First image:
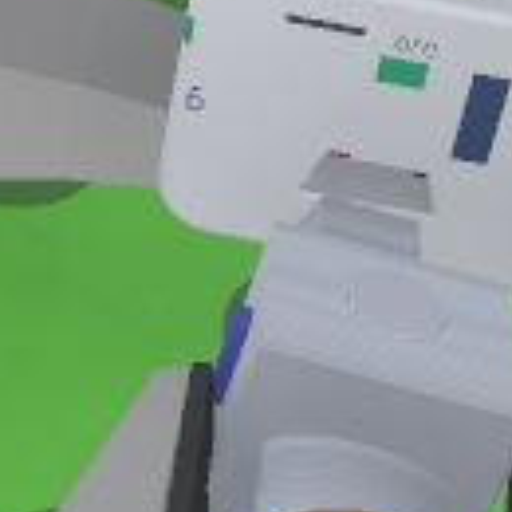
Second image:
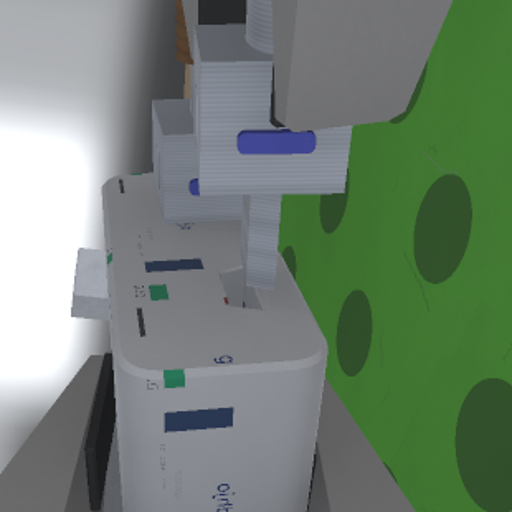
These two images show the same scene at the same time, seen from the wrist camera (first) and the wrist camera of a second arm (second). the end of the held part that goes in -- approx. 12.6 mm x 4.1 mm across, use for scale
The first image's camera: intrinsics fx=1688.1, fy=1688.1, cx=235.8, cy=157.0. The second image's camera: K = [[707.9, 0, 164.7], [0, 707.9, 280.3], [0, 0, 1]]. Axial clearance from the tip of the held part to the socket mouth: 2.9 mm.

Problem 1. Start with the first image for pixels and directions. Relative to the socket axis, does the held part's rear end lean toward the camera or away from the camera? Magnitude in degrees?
Toward, 0.4°
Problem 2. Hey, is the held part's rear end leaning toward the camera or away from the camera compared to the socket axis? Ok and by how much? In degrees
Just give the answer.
Toward, 0.4°
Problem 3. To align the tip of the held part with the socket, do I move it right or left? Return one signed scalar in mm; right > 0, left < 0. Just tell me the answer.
0.5
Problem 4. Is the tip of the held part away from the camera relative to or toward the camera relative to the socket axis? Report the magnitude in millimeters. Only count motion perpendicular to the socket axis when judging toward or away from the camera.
Away, 2.3 mm
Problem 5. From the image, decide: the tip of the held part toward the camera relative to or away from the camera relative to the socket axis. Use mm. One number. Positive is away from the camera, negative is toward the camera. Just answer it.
2.3
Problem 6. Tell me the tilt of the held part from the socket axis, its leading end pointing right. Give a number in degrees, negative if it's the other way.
0.3
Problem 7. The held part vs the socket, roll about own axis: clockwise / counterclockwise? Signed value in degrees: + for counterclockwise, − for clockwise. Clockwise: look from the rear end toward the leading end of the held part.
-6.1
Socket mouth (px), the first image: [371, 185]
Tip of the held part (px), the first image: [365, 222]
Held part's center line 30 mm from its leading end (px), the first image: [357, 431]
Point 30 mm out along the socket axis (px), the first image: [367, 388]
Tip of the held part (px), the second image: [255, 270]
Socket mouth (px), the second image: [239, 287]
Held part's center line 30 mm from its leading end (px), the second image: [267, 76]
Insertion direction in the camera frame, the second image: [0.01, 0.86, 0.51]
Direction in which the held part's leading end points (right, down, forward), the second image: [0.02, 0.86, 0.52]
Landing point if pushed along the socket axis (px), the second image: [254, 286]
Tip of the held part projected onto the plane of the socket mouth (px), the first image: [365, 205]
